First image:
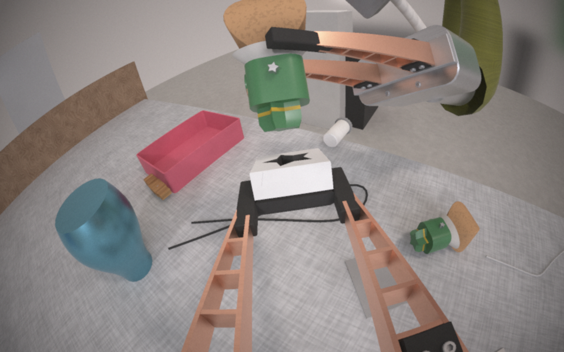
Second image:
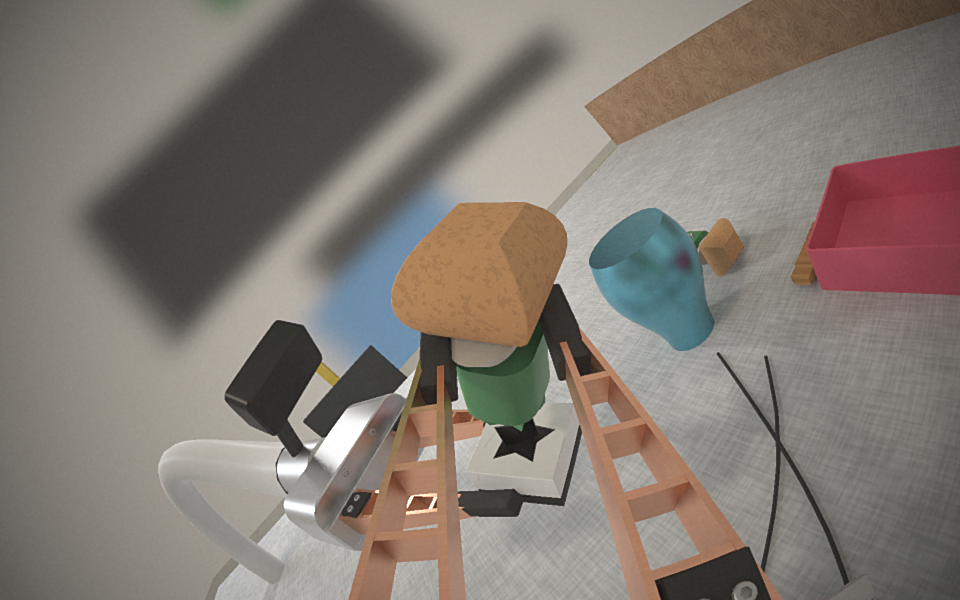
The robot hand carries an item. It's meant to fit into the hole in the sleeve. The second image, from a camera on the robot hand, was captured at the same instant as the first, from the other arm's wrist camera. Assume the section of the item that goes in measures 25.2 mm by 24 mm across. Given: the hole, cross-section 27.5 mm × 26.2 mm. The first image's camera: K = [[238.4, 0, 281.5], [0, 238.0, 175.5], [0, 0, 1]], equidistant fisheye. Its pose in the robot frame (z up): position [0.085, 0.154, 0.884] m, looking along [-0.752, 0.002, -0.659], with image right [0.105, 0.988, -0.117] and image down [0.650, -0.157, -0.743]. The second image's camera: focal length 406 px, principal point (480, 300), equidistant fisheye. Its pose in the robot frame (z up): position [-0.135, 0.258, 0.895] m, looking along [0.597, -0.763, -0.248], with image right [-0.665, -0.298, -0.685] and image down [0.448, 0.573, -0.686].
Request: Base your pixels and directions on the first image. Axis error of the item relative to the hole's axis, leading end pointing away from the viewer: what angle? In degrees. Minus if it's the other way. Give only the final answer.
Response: -11
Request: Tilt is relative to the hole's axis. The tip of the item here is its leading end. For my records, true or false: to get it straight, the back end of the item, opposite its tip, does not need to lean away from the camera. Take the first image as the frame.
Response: True
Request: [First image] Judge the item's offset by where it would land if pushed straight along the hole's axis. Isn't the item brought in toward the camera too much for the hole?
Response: No
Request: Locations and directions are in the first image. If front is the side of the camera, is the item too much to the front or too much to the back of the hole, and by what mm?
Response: Too much to the back, 2 mm.
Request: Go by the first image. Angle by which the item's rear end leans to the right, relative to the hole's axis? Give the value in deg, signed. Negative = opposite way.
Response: +1
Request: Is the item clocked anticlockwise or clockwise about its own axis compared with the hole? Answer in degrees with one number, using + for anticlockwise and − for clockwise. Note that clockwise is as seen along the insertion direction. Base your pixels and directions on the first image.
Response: -2
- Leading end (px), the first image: (283, 129)
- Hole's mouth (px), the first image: (288, 158)
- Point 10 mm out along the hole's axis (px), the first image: (286, 141)
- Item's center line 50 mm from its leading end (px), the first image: (271, 47)
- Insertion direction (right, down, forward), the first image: [0.15, 0.95, 0.28]
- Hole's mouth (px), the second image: (520, 437)
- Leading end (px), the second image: (513, 411)
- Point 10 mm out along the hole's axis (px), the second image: (514, 422)
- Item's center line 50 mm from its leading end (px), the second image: (494, 312)
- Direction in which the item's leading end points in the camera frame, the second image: [0.17, 0.81, 0.56]
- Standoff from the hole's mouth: 0.017 m
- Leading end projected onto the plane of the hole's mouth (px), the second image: (524, 436)
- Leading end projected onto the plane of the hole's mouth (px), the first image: (288, 158)
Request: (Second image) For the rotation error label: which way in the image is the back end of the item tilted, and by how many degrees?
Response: Right, 8°
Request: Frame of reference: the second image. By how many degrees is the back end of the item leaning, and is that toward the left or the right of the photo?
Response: 8°, toward the right.
